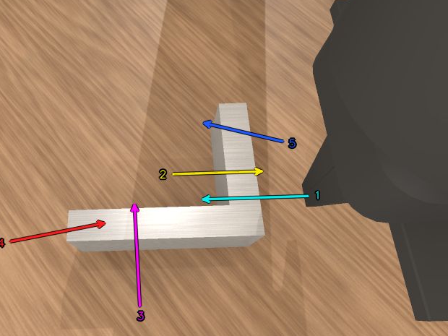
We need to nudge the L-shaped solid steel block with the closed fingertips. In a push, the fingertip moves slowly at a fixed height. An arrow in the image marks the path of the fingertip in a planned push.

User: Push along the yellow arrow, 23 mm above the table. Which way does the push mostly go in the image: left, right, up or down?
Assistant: right

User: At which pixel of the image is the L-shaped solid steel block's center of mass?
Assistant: (191, 203)

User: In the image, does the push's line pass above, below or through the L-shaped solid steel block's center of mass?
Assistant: Above it

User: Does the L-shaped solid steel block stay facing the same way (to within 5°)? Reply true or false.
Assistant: false
